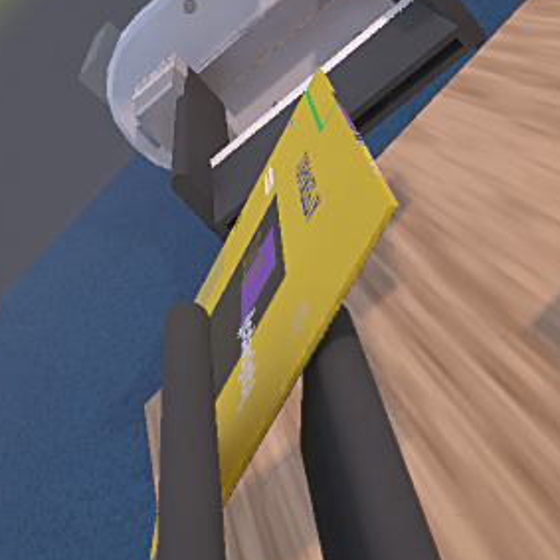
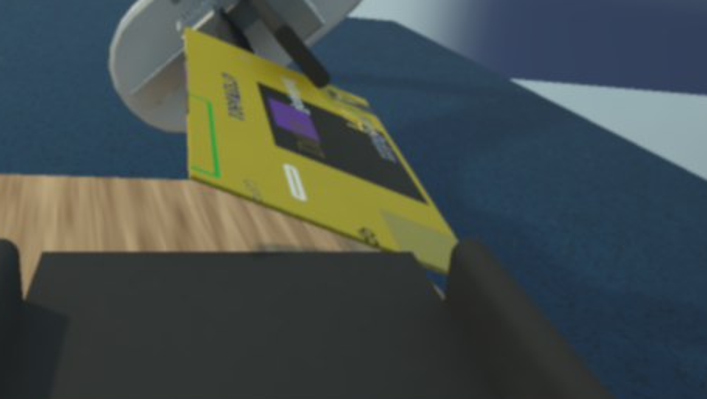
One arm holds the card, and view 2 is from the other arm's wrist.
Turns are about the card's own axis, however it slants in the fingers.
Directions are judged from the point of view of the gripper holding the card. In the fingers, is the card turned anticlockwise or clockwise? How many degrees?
26 degrees clockwise
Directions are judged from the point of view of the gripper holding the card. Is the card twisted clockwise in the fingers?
Yes
